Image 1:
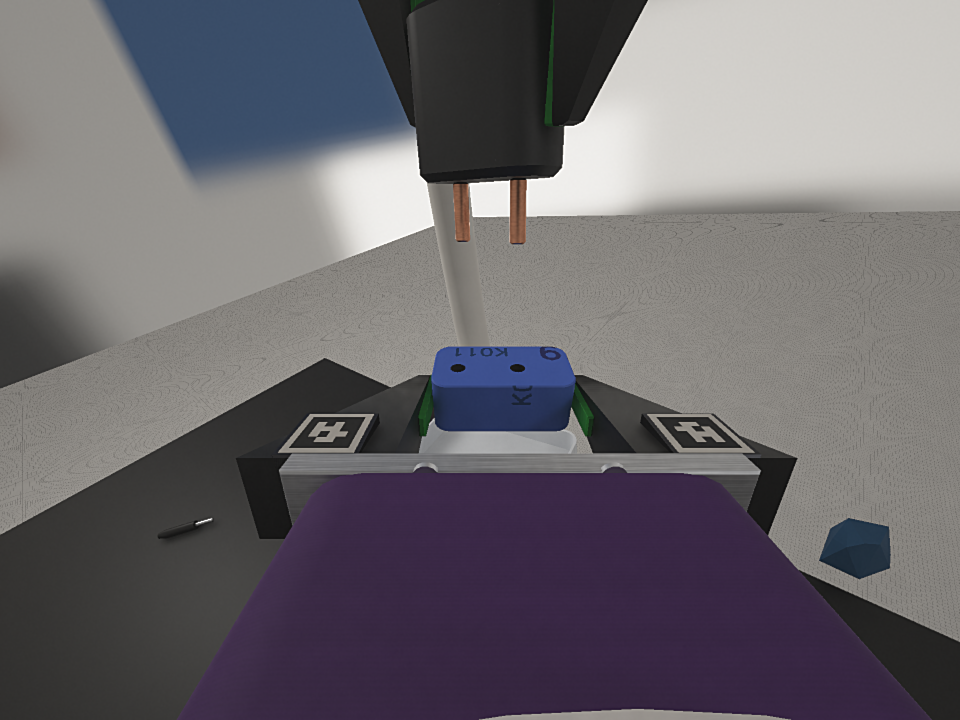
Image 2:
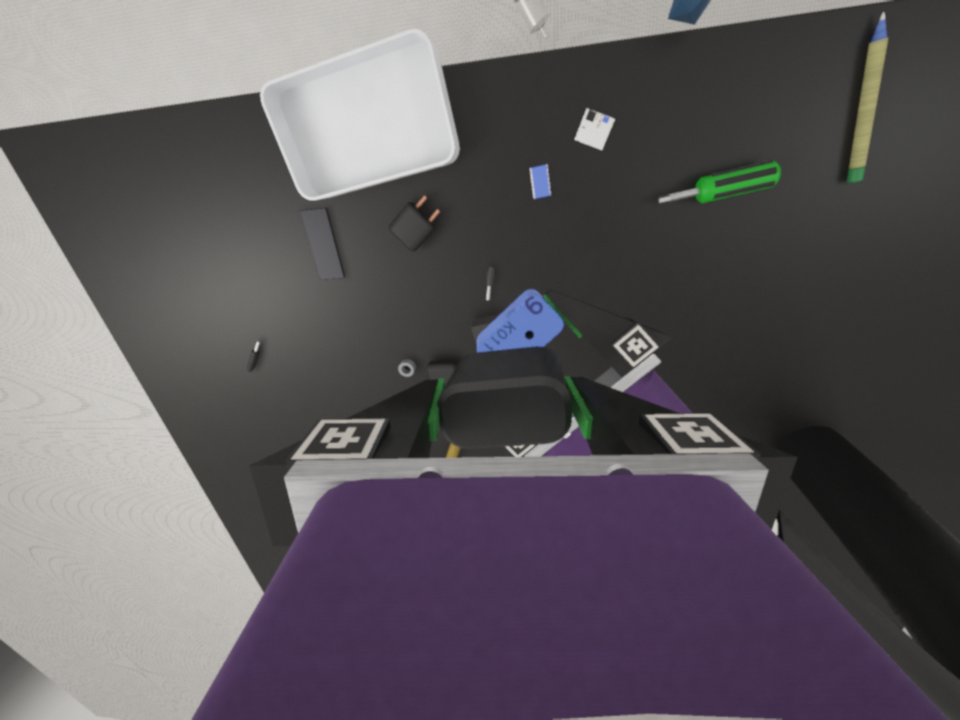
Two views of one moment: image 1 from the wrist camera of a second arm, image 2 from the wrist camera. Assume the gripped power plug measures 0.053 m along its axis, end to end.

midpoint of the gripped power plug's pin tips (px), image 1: x=489, y=242
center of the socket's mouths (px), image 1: x=487, y=368
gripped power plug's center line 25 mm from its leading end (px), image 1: x=487, y=141
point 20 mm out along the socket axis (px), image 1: x=488, y=310
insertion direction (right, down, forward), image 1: [0.00, 0.85, 0.52]
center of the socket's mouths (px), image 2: x=515, y=347
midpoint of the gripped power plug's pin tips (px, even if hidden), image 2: x=510, y=362
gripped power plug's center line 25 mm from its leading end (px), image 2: x=507, y=382
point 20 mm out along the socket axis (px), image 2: x=519, y=361
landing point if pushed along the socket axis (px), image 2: x=505, y=336
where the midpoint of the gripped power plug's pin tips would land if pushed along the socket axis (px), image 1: x=487, y=354
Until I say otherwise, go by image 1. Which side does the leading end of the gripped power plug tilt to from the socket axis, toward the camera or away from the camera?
toward
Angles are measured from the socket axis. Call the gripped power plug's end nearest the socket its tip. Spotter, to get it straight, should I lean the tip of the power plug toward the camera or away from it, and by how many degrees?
Away from the camera, 8°
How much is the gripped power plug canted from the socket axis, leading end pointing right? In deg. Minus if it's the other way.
+2
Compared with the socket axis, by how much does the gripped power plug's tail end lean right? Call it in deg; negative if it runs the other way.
-2
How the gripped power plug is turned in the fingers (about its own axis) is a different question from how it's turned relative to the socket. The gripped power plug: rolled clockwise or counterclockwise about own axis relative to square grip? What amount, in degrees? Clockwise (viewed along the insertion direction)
7 deg counterclockwise
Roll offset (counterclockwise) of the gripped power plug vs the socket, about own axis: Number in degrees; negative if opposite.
-36
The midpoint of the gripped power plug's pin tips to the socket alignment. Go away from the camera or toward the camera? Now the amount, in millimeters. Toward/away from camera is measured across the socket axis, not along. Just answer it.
8.4 mm toward
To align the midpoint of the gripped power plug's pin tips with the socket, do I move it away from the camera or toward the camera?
toward
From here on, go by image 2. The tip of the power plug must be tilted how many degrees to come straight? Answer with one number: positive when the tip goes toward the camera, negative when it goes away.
+6°
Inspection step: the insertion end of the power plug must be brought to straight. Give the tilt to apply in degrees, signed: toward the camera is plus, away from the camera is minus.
6°
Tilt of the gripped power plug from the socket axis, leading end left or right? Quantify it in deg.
6 deg right
